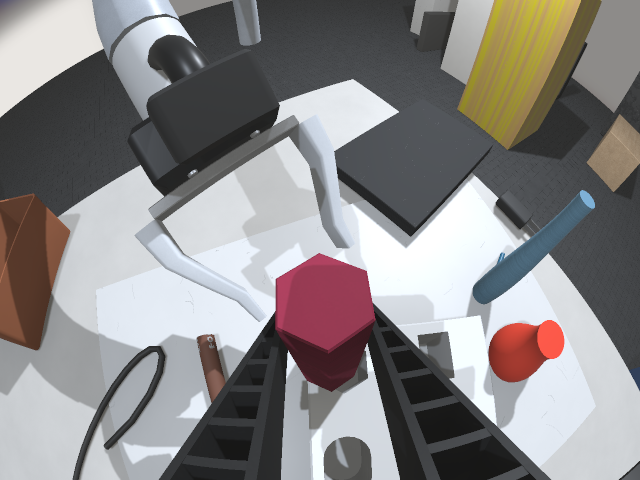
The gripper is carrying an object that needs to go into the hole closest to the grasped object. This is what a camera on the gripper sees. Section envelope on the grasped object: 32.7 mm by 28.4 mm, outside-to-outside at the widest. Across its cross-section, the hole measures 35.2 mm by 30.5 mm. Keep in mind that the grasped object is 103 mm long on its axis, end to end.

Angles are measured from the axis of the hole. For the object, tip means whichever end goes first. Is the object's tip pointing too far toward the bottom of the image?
Yes
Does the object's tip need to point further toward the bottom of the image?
No
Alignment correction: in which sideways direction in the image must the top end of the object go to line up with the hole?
Right
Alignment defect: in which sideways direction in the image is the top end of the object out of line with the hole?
Left
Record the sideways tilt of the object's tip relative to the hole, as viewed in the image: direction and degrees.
Right, 4°
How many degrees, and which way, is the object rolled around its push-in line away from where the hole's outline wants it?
2° counterclockwise.
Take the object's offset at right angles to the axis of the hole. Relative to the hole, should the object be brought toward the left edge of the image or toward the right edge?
It should be brought toward the right edge.
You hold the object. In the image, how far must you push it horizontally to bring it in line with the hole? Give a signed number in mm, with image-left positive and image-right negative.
-8.5 mm
